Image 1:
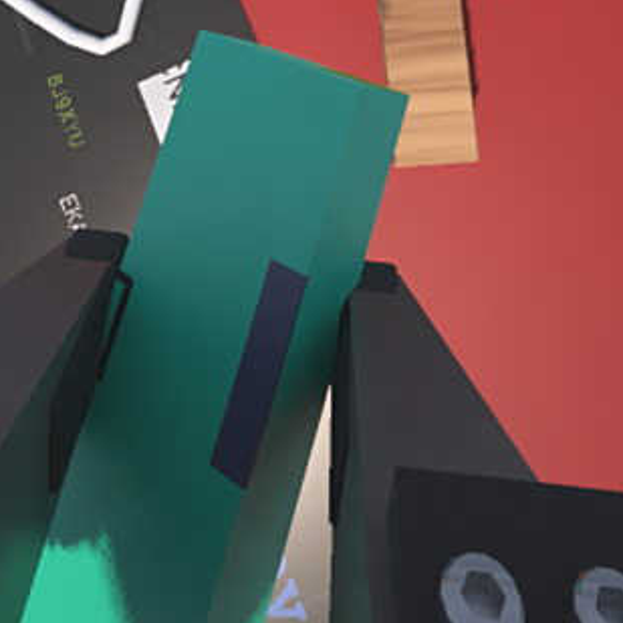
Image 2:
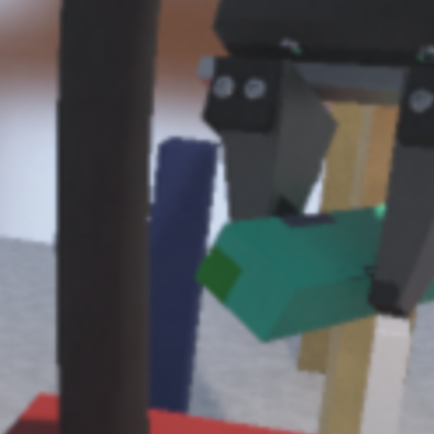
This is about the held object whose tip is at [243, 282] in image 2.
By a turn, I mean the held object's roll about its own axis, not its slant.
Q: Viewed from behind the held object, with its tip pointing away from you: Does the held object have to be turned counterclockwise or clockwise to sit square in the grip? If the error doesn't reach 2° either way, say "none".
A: clockwise

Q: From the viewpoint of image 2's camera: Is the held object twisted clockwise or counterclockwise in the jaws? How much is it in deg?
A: clockwise, 29°
